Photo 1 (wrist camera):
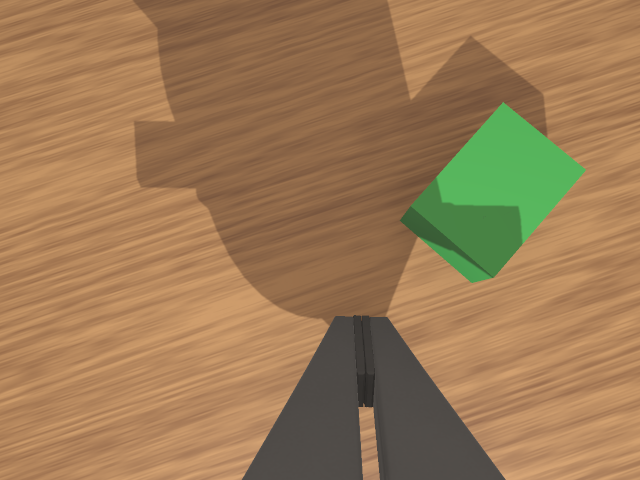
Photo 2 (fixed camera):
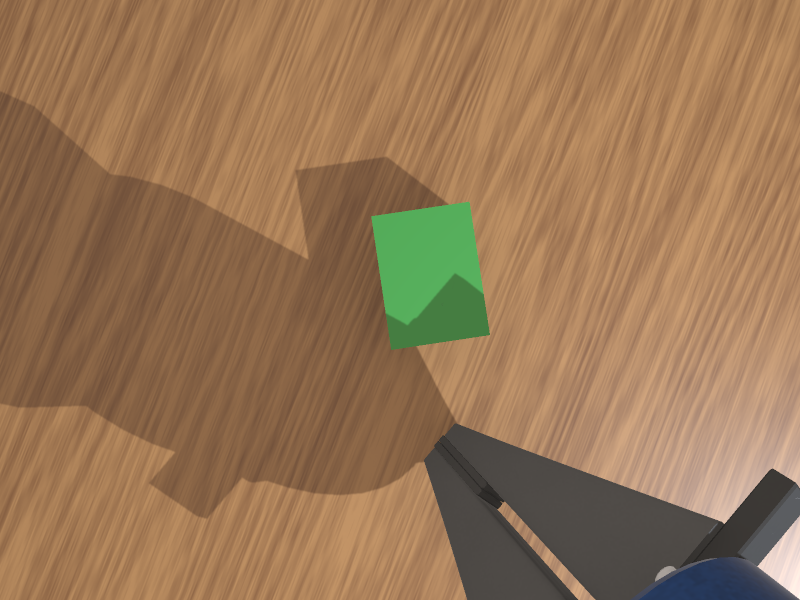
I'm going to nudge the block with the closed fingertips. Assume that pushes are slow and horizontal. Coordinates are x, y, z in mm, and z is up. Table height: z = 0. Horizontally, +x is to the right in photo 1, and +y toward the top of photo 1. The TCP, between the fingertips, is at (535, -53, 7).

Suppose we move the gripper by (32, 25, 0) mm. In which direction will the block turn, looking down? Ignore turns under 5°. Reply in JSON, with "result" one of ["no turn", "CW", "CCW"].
{"result": "CCW"}

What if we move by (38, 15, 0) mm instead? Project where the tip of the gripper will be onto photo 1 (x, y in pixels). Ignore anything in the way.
(487, 281)
